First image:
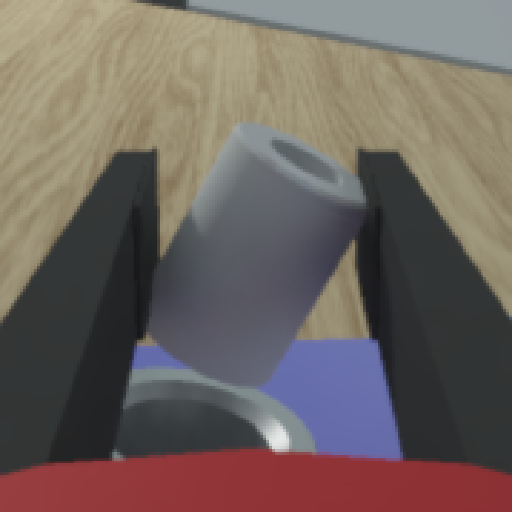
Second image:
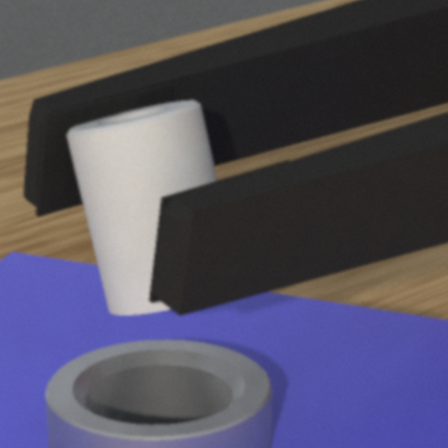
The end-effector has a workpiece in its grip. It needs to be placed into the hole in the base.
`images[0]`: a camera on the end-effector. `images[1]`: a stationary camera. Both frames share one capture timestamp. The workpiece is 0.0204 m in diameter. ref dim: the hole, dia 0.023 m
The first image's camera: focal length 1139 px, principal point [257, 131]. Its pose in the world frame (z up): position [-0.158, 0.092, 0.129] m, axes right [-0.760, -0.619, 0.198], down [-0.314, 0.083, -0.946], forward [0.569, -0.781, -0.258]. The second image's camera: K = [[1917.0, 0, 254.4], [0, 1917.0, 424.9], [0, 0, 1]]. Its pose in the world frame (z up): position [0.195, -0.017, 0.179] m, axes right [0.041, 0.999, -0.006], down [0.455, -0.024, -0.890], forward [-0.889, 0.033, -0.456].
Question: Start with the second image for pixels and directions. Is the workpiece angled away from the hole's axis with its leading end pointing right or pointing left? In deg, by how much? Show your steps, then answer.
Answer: Leading end at [174, 296]
20 mm back along its center line: [144, 167]
If it were straight, that would be at [171, 171]
The difference has a component of 26.2 px left
At about 6.73 px/mm, that's 26.2 / 6.73 = 3.9 mm
Its tail end leans asin(3.9 / 20) = 11° that way, so its leading end points right
So: Right, 11°
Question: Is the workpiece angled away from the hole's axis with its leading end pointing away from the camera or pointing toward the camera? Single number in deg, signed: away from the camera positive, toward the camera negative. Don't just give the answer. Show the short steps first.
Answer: If it were straight, the workpiece would be seen about 67° from end-on
It's seen about 80° from end-on
Its tail end leans 80 - 67 = 13° away from the camera, so its leading end points toward the camera
So: -13
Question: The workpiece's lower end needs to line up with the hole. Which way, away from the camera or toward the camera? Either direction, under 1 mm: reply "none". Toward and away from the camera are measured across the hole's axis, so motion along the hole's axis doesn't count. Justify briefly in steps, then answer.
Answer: The second image: leading end at [174, 296], hole at [158, 385]
The first image: leading end at [204, 339], hole at [194, 429]
Let g be the gap along the axis, d the offset away from the second image's camera, and s the offset to the right in the second image
s ≈ 2.8 mm
In the second image it looks 13.6 mm out along the axis: 0.9 g + 0.44 d = 13.6
In the first image it looks -1.2 mm across the axis (right is positive): 0.82 d - 0.58 s = -1.2
Solving: g = 14.9 mm, d = 0.5 mm
So: none
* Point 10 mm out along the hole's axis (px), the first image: [207, 364]
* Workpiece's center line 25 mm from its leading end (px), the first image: [295, 180]
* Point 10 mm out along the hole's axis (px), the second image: [156, 327]
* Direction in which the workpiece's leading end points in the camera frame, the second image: [0.21, 0.95, 0.25]
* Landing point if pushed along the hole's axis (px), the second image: [176, 383]
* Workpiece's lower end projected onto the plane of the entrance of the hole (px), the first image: [183, 437]
